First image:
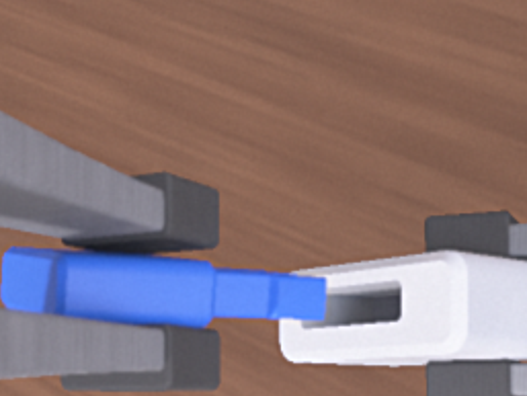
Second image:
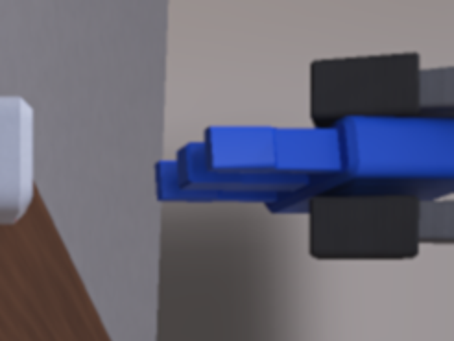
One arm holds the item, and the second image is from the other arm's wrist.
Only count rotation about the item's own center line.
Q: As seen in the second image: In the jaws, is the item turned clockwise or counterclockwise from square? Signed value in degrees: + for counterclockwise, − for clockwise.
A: 10
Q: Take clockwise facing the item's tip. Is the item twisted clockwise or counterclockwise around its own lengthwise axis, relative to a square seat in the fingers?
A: counterclockwise
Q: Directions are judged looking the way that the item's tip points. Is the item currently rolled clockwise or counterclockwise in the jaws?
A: clockwise
